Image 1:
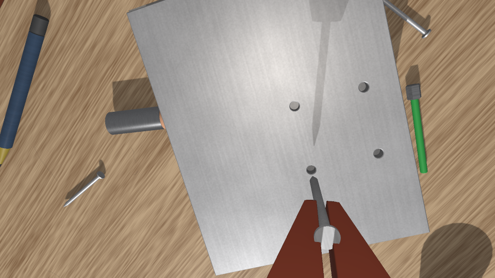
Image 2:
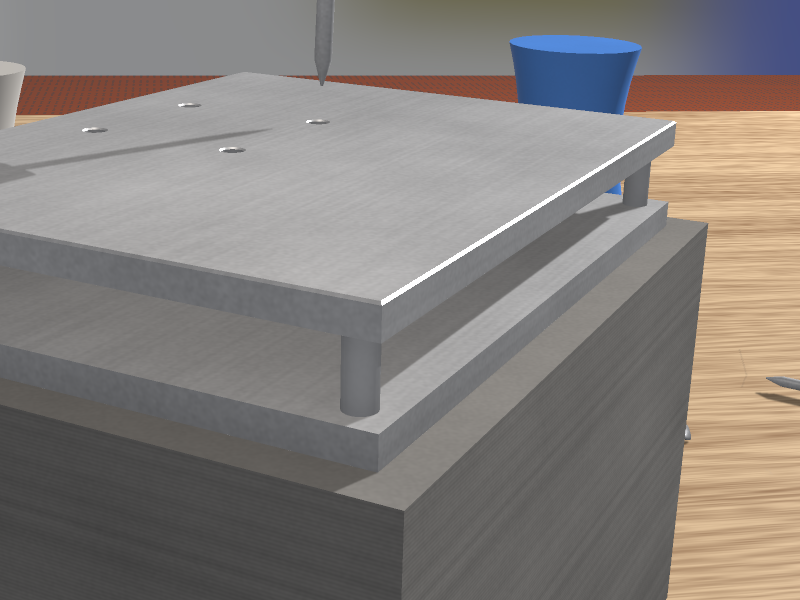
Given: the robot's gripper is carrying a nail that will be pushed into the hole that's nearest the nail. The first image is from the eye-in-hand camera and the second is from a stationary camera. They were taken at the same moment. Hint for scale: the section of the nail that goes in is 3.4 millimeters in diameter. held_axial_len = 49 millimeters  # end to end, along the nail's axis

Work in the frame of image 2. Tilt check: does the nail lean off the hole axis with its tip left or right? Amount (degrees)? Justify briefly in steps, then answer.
Tip at [321, 85]
10 mm back along its center line: [324, 32]
If it were straight, that would be at [322, 32]
The difference has a component of 2.0 px right
At about 5.31 px/mm, that's 2.0 / 5.31 = 0.4 mm
Its tail end leans asin(0.4 / 10) = 2° that way, so its tip points left
Answer: Left, 2°
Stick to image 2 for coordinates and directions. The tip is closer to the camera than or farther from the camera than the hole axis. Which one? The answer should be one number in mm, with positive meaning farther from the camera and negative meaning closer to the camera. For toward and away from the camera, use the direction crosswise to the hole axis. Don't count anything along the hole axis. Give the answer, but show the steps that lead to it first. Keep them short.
Image 2: tip at [321, 85], hole at [318, 121]
Image 1: tip at [312, 176], hole at [311, 169]
Let g be the gap along the axis, d the offset away from image 2's camera, and s the offset to the right in image 2
s ≈ 0.7 mm
In image 2 it looks 6.9 mm out along the axis: 0.98 g + 0.2 d = 6.9
In image 1 it looks 2.9 mm out along the axis: 0.31 g + 0.85 d + 0.42 s = 2.9
Solving: g = 6.9 mm, d = 0.5 mm
Answer: 0.5
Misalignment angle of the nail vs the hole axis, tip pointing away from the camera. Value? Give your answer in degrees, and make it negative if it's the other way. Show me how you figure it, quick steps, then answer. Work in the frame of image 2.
Tip at [321, 85]
10 mm back along its center line: [324, 32]
If it were straight, that would be at [322, 32]
The difference has a component of 0.1 px farther from the camera
At about 0.7 px/mm, that's 0.1 / 0.7 = 0.1 mm
Its tail end leans asin(0.1 / 10) = 1° that way, so its tip points closer to the camera
Answer: -1
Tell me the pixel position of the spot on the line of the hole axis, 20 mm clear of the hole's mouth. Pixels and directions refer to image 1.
[316, 185]
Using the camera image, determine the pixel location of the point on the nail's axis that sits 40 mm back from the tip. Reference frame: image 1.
[323, 222]
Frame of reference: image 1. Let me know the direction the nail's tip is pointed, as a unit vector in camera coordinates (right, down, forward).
[0.11, -0.24, 0.96]
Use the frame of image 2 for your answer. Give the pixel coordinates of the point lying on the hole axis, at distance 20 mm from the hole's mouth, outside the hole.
[318, 16]
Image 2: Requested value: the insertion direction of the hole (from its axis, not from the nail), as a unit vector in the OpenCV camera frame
[-0.03, 0.95, 0.33]
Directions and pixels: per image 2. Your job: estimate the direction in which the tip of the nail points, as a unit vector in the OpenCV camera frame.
[-0.06, 0.95, 0.31]
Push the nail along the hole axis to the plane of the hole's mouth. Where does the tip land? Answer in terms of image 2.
[321, 121]
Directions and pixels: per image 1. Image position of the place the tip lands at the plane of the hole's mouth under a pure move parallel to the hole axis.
[311, 171]
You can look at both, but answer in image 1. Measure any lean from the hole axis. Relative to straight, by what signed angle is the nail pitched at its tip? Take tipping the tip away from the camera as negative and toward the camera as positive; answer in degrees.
+2°
